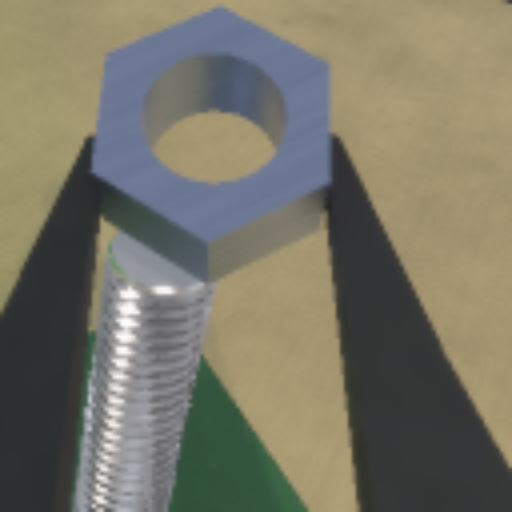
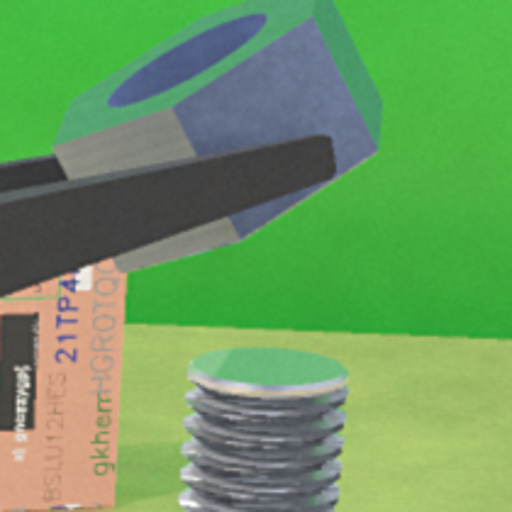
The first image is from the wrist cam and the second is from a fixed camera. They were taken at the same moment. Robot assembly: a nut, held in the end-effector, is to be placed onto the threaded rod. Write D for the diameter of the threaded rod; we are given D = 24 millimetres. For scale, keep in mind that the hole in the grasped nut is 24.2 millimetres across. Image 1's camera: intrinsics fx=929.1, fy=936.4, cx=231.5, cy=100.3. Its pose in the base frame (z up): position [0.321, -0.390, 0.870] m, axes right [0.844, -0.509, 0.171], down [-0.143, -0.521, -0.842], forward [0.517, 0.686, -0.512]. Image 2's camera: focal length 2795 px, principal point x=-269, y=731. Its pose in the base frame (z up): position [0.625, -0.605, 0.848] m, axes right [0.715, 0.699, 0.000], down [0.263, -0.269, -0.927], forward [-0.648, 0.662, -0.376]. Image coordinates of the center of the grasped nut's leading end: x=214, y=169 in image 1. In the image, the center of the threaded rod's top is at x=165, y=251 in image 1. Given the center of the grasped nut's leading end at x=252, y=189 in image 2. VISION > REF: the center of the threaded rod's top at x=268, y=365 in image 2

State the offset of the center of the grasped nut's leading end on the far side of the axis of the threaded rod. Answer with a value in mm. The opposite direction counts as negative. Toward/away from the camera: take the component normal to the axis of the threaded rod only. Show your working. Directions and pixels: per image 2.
Image 2: leading end at x=252, y=189, threaded rod at x=268, y=365
Image 1: leading end at x=214, y=169, threaded rod at x=165, y=251
Let g be the gap along the axis, d the offset away from image 2's camera, and s the offset to the right in image 2
s ≈ -4.0 mm
In image 2 it looks 24.2 mm out along the axis: 0.97 g + 0.25 d = 24.2
In image 1 it looks 6.3 mm across the axis (right is positive): -0.93 d + 0.38 s = 6.3
Solving: g = 27.1 mm, d = -8.4 mm
=> -8.4

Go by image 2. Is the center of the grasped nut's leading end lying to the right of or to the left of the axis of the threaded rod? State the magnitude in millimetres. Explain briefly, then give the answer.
Leading end at x=252, y=189, threaded rod at x=268, y=365
Gap along the axis ≈ 27.1 mm
Pushed straight on, it lands at x=239, y=379
Its miss has a component of 28.0 px to the left
Scale that way ≈ 7.06 px/mm
Offset = 28.0 / 7.06 = 4.0 mm
=> left, 4.0 mm
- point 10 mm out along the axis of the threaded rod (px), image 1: x=171, y=213
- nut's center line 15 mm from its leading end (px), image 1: x=214, y=130
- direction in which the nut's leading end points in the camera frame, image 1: [-0.02, 0.50, 0.87]
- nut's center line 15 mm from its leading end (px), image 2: x=204, y=94
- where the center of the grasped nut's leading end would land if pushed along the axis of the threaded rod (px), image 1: x=192, y=279
